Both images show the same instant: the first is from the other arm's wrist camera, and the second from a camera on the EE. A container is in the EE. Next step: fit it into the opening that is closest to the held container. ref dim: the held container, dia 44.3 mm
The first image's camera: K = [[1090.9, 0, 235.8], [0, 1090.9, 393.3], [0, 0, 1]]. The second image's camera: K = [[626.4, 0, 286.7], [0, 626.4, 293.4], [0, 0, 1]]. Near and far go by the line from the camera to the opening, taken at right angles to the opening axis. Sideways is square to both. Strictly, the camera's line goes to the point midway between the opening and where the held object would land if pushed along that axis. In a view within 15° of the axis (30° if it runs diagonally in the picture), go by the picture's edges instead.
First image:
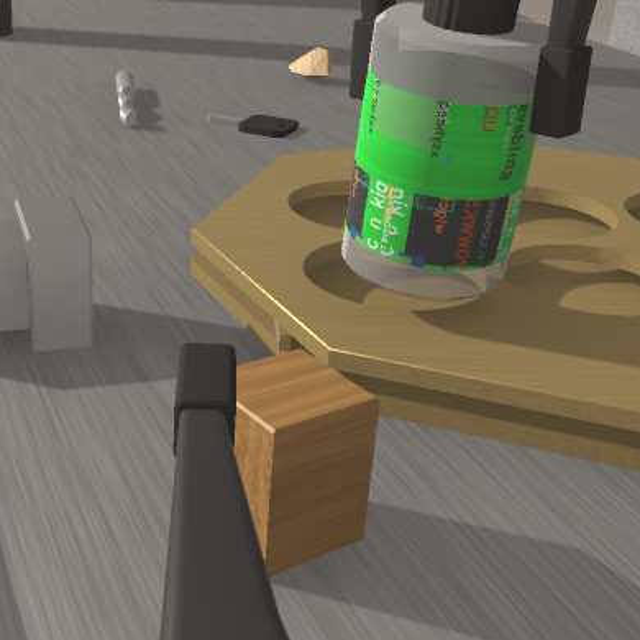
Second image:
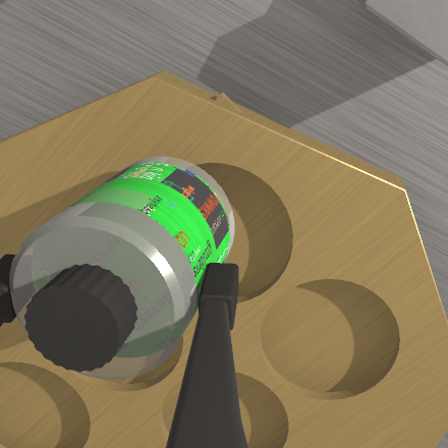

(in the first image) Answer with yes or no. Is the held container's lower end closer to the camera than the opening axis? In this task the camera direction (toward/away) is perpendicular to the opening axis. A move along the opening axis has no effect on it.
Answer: Yes

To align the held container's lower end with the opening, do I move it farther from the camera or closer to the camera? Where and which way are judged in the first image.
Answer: Farther

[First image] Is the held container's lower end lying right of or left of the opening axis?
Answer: Right

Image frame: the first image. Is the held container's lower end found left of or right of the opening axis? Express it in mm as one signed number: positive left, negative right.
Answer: -7.2

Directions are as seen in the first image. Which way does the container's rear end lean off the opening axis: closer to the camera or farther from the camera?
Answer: Closer

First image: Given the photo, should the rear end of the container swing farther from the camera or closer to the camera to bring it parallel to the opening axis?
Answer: Farther

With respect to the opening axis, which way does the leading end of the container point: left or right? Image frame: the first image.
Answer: Left
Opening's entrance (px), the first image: x=394, y=271
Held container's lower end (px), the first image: x=421, y=266
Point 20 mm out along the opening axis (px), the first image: x=402, y=205
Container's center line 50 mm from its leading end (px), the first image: x=455, y=84
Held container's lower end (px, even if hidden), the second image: x=170, y=220
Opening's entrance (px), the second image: x=217, y=237
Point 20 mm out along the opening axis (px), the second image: x=208, y=260
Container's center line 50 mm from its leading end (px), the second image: x=116, y=280
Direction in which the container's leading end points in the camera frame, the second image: [0.12, -0.42, 0.90]
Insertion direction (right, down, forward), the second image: [0.05, -0.45, 0.89]
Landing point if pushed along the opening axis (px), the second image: x=176, y=212
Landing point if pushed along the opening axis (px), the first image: x=417, y=294
